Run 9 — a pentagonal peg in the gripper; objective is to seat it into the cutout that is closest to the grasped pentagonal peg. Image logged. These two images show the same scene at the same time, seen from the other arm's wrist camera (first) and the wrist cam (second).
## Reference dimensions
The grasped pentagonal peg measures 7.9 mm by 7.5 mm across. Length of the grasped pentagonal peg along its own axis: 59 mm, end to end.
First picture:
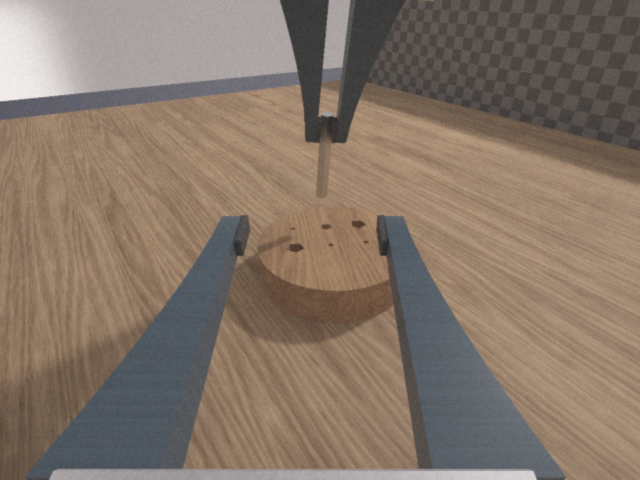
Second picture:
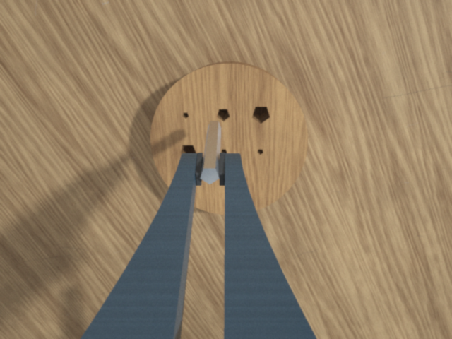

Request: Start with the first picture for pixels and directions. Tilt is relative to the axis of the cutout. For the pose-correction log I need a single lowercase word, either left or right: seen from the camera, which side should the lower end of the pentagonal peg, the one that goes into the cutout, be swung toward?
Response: right

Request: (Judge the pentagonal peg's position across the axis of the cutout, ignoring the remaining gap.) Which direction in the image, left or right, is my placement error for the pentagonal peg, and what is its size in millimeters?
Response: Left, 3.2 mm

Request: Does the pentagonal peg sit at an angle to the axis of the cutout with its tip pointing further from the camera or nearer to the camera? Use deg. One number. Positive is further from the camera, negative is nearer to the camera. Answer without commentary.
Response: 6

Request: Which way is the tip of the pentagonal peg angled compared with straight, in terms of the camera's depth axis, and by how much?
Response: Away from the camera, 6°

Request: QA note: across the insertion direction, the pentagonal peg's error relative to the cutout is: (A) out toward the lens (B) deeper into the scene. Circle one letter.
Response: A
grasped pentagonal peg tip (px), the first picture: (321,195)
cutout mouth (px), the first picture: (325,226)
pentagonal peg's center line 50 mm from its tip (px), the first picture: (326,127)
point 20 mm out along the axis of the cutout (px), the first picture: (325,202)
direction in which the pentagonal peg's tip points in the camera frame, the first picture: [-0.08, 0.79, 0.61]
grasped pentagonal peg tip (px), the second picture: (214,126)
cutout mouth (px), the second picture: (223,114)
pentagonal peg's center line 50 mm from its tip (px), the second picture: (210,166)
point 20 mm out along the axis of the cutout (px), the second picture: (220,121)
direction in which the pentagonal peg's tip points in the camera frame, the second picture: [0.00, -0.47, 0.88]
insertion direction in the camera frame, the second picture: [0.05, -0.37, 0.93]
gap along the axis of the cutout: 26.2 mm
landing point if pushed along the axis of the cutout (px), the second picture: (217,116)
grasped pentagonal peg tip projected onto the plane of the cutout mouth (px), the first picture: (321,227)
